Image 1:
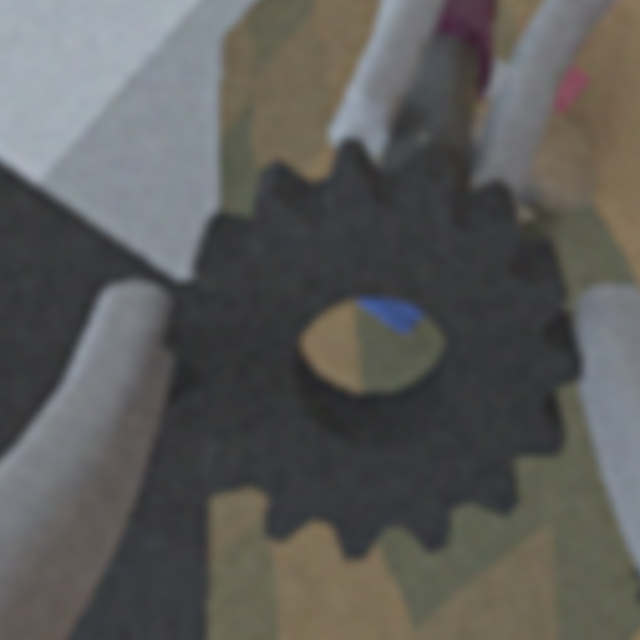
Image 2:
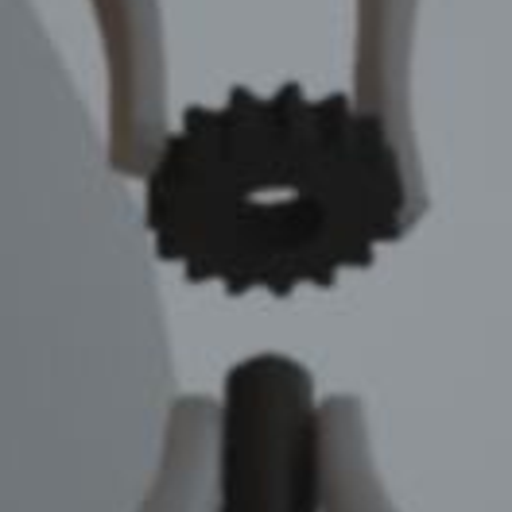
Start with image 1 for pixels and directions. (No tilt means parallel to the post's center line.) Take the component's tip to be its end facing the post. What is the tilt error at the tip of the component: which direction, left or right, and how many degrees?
Left, 4.7°
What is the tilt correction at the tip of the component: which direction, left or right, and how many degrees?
Right, 4.7°
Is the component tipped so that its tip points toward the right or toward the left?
Its tip points toward the left.
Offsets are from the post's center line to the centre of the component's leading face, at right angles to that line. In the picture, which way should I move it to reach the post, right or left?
right
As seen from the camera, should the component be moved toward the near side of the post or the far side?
near
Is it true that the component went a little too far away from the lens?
Yes
